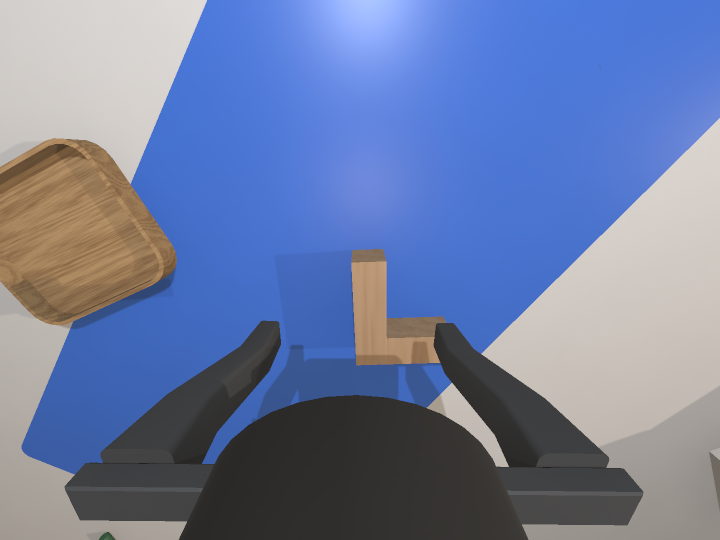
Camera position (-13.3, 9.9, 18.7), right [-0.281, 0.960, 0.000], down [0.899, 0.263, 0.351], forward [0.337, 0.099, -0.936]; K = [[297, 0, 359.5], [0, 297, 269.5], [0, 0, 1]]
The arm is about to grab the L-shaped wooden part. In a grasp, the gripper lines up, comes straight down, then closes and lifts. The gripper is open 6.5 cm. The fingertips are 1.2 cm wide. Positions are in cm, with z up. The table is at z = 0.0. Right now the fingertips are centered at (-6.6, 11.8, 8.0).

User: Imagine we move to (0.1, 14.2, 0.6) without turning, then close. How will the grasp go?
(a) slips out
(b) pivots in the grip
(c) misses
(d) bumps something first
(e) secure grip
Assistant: c
